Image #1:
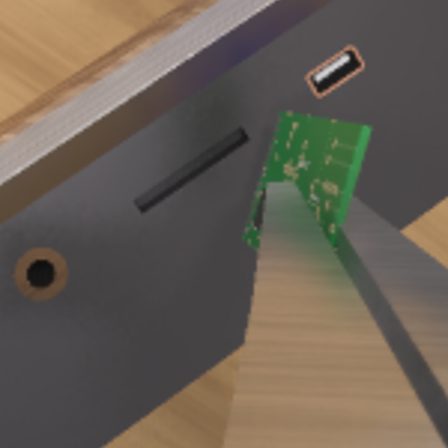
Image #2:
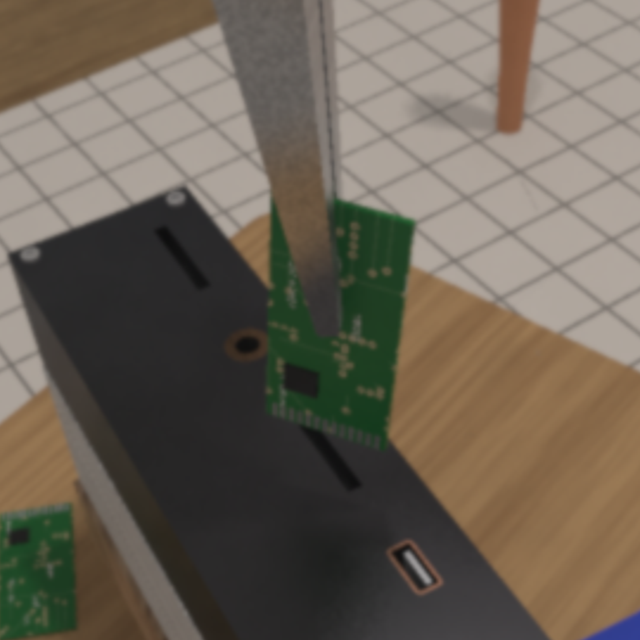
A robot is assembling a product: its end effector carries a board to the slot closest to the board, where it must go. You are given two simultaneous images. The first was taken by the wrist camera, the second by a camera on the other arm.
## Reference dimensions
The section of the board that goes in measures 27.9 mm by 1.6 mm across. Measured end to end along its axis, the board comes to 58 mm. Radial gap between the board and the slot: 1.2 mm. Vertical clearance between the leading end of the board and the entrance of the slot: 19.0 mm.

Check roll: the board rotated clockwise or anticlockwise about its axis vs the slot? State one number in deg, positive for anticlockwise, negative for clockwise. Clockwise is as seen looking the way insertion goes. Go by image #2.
39
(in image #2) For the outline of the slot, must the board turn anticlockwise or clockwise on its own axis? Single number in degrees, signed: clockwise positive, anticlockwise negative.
39
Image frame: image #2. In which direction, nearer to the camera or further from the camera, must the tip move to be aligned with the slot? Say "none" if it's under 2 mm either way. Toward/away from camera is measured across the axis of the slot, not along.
Further
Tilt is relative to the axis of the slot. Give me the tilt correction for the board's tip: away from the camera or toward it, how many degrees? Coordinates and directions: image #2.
Away from the camera, 3°
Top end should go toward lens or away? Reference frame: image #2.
toward
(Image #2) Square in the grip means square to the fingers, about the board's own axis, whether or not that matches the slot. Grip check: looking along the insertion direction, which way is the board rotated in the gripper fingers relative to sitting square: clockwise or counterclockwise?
Clockwise
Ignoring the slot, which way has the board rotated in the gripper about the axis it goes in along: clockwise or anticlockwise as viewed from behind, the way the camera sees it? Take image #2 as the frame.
clockwise
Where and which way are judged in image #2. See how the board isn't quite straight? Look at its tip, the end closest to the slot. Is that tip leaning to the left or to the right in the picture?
Left
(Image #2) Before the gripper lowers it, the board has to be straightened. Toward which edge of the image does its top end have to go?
Left
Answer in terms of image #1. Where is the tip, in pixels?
(264, 175)
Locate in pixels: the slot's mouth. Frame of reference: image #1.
(192, 170)
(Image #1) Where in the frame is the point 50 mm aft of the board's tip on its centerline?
(328, 206)
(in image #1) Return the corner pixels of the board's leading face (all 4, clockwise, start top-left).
(280, 110), (287, 113), (248, 240), (241, 237)
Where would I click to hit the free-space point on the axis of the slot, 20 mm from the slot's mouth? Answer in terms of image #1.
(210, 188)
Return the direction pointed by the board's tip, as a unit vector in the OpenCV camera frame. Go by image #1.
[-0.12, 0.08, 0.99]
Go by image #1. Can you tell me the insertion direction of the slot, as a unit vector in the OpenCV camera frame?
[-0.18, -0.02, 0.98]
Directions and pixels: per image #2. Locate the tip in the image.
(326, 430)
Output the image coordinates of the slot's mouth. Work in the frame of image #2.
(324, 447)
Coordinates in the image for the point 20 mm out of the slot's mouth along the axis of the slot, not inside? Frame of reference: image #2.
(319, 387)
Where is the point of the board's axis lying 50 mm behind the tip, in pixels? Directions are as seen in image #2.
(339, 238)
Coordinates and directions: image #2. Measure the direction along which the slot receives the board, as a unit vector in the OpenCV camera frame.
[0.08, 0.60, 0.80]
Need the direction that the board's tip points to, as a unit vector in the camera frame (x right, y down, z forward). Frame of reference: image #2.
[-0.03, 0.64, 0.76]
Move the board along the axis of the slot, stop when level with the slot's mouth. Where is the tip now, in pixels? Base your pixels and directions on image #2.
(330, 485)
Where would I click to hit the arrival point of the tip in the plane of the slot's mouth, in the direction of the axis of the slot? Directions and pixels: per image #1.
(242, 158)
